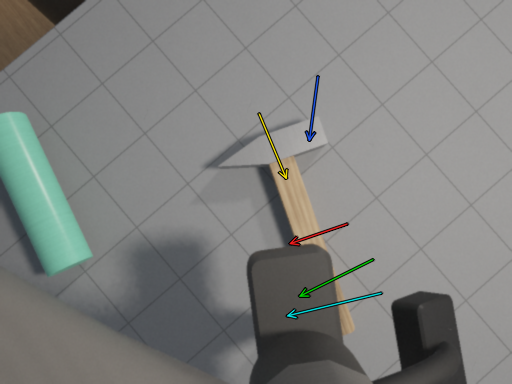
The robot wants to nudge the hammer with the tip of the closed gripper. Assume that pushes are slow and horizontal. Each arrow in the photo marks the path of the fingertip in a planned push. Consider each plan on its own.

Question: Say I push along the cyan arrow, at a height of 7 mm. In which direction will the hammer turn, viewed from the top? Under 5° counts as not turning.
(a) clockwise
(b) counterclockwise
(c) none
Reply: a

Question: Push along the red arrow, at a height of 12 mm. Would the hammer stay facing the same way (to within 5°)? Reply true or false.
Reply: false
